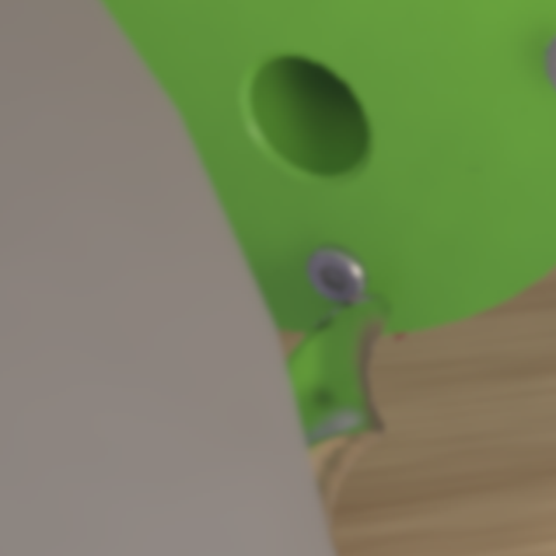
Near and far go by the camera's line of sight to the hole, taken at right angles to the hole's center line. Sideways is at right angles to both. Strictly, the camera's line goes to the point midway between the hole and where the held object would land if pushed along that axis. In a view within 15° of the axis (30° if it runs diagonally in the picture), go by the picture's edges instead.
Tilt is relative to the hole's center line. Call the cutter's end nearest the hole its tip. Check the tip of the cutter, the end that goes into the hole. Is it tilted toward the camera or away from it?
Away from it

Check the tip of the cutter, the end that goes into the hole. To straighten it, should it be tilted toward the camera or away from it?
Toward the camera

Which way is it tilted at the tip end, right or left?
left

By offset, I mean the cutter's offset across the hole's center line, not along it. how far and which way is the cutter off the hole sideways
14 mm right

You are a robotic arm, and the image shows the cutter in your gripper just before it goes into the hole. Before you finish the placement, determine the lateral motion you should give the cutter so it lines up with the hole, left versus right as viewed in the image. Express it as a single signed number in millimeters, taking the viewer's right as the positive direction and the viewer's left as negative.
-14 mm

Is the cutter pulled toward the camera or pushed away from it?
pushed

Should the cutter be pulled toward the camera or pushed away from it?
pulled

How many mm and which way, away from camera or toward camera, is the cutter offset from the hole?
14 mm away from the camera.
